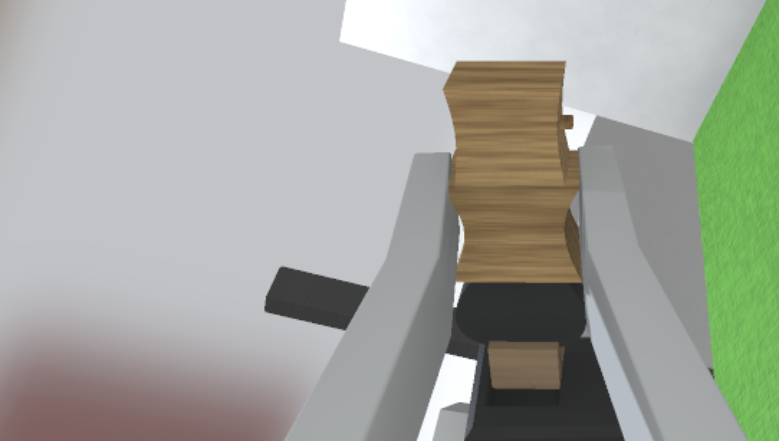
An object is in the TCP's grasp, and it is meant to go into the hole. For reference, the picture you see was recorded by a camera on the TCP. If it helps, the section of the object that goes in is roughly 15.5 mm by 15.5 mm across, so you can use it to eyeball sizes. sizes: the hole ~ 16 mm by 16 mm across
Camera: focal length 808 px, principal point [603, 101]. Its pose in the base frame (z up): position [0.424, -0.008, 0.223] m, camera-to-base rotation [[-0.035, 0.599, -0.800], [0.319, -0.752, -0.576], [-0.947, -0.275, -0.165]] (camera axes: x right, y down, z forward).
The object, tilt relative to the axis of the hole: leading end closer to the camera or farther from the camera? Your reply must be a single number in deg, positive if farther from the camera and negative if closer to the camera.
-7
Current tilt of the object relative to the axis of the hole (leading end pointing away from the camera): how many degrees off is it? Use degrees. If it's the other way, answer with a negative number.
-7
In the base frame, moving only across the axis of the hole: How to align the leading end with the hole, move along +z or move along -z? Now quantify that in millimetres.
+z, 1.6 mm
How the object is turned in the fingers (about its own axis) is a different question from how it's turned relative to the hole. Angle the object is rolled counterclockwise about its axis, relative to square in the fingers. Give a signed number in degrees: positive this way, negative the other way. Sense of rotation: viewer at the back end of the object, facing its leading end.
-7
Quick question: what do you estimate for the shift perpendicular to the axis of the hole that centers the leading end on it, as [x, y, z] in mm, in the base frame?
[-0.2, -0.6, 1.6]
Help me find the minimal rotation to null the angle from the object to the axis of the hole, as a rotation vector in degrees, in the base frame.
[1, 3, -7]
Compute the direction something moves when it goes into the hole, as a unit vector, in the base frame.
[0.04, -0.93, -0.36]
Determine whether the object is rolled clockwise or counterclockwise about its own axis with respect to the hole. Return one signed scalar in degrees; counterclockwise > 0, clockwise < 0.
-2
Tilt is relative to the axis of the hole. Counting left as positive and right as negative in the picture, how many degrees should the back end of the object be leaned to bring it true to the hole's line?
3°
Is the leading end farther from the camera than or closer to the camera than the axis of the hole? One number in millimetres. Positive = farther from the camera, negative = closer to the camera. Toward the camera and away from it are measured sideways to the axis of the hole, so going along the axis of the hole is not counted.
-0.6
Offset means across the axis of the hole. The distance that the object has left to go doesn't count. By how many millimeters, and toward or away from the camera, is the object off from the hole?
0.6 mm toward the camera.
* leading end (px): [530, 364]
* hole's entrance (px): [524, 374]
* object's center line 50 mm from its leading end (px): [515, 186]
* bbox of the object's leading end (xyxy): [494, 342, 563, 389]
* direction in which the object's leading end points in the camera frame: [0.02, 0.89, 0.45]
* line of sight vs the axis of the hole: 38°
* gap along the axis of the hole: 3.9 mm
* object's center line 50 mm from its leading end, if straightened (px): [507, 206]
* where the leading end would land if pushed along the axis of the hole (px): [531, 375]
